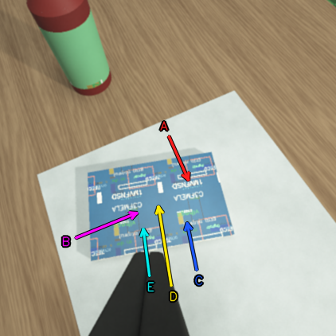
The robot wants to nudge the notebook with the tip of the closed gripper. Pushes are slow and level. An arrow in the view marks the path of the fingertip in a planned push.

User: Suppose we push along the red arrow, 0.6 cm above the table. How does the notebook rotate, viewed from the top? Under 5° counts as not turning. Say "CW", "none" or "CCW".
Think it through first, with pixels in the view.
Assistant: The push goes from [168, 136] to [188, 179].
In the view, it goes mostly down.
The center of mass is at [156, 202].
The push's line passes right of the center of mass.
Pushing down, right of the center of mass, turns it clockwise.
Answer: CW
